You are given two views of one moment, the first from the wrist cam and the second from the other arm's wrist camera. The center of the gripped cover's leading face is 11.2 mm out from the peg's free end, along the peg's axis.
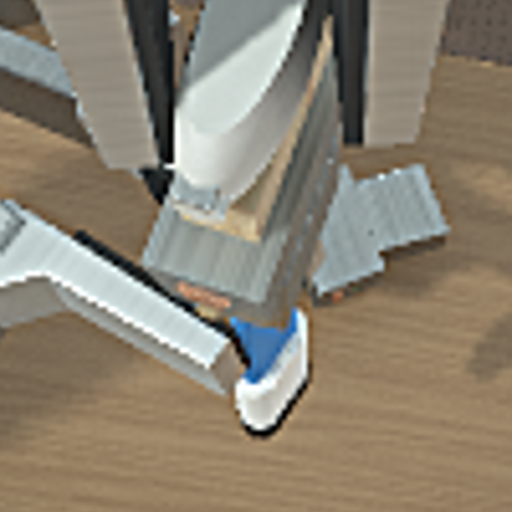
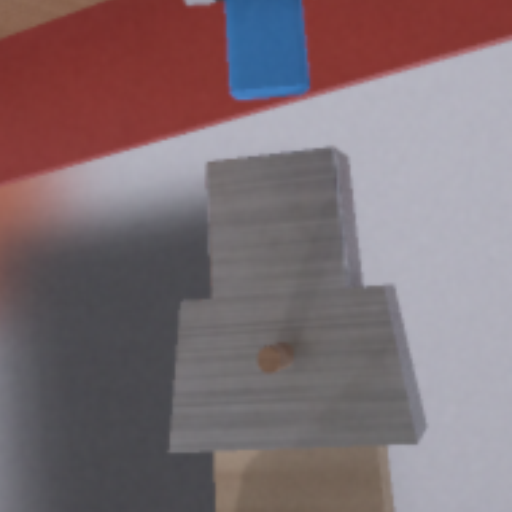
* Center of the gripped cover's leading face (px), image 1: [270, 239]
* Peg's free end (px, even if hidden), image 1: [259, 257]
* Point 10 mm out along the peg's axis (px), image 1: [256, 237]
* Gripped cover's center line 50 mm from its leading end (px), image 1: [258, 109]
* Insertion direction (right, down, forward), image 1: [0.00, 0.38, 0.93]
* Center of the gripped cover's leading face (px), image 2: [278, 158]
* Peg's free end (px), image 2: [270, 96]
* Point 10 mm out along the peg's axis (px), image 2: [274, 150]
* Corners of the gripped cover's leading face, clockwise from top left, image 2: [204, 162], [335, 146], [349, 156], [228, 170]
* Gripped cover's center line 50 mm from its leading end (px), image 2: [303, 482]
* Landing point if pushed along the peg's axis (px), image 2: [273, 98]
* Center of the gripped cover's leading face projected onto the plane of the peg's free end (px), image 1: [271, 261]
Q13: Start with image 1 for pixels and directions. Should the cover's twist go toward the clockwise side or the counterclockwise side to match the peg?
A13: clockwise
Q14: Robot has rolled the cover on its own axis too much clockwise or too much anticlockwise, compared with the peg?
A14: anticlockwise
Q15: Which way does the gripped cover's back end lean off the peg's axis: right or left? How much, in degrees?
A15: 0°
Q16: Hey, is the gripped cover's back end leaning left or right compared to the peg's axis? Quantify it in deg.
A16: 0°
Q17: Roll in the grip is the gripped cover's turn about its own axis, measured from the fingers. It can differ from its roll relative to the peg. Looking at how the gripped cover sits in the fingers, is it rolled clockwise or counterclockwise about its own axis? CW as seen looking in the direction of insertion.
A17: Clockwise
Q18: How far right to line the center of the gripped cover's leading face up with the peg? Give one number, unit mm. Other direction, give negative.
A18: -1.8
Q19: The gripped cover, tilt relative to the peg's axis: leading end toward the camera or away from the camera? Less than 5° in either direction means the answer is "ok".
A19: ok
